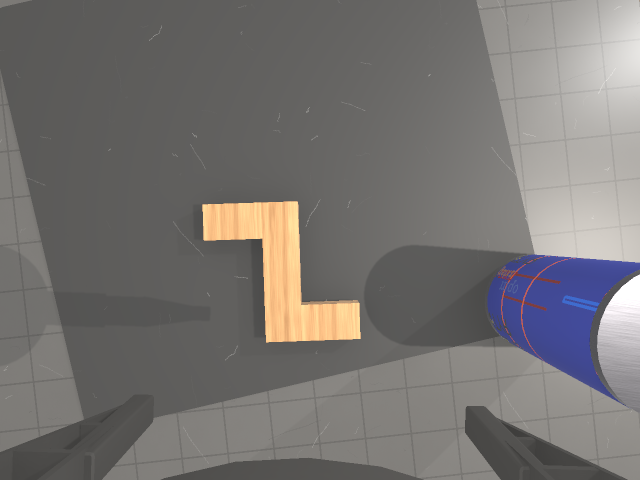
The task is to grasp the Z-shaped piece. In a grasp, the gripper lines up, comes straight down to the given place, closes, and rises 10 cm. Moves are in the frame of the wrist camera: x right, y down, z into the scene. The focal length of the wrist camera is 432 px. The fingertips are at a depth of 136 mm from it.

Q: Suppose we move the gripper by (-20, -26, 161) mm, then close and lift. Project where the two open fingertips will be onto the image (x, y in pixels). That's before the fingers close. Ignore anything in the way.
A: (215, 279) and (357, 284)

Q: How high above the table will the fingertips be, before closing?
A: 6 mm

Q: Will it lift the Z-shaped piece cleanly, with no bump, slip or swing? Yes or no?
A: Yes
